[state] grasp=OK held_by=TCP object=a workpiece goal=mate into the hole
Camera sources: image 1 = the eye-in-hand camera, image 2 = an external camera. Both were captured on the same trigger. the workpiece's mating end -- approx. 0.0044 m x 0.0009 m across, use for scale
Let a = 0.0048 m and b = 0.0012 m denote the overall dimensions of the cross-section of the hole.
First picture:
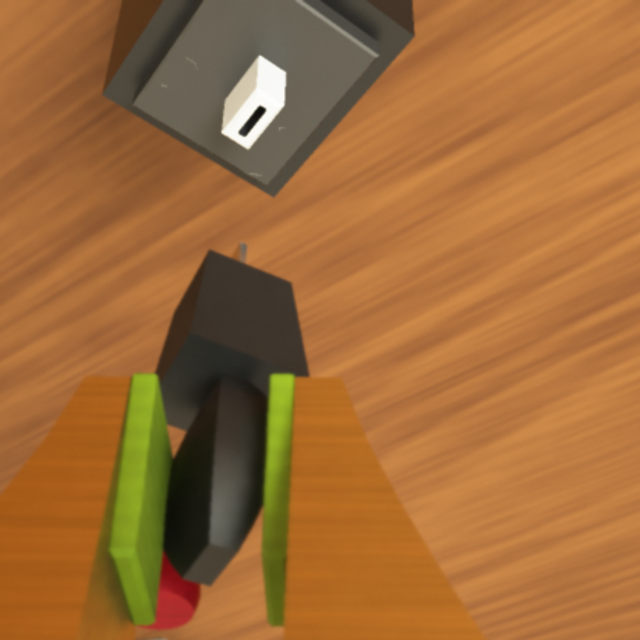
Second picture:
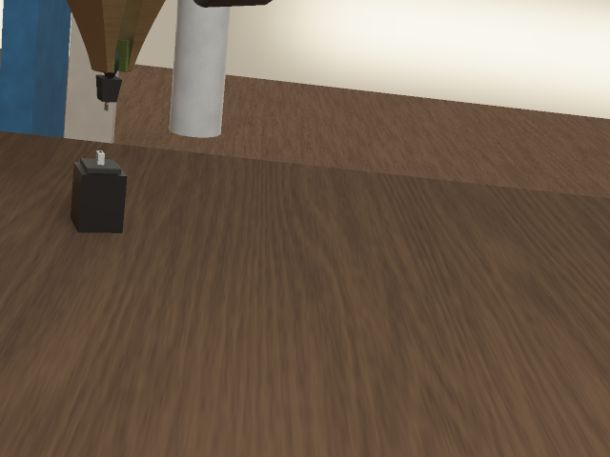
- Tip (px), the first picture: (235, 258)
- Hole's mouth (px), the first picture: (252, 121)
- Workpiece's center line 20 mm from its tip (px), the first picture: (223, 406)
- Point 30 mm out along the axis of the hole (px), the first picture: (237, 307)
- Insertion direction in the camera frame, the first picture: [0.02, -0.81, 0.58]
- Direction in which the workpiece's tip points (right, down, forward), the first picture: [0.01, -0.80, 0.61]
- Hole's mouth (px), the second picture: (100, 151)
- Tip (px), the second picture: (105, 110)
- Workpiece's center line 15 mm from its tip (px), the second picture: (108, 84)
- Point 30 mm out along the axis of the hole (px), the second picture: (104, 100)
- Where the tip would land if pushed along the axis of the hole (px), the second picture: (102, 152)
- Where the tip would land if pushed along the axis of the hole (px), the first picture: (247, 111)
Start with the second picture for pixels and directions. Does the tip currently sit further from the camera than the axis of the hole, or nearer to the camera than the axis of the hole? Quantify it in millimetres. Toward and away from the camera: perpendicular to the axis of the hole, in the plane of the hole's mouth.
0.5 mm nearer
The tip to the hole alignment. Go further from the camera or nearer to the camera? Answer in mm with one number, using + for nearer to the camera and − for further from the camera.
-0.5
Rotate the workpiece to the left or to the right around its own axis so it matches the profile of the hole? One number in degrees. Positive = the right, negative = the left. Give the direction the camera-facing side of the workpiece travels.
-9
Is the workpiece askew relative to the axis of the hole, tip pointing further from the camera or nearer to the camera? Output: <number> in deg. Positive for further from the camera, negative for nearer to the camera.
+1
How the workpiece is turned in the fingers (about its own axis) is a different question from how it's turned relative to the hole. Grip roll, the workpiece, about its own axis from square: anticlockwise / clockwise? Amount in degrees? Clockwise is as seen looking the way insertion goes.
28° clockwise
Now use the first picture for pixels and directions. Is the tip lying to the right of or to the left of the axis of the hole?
Left
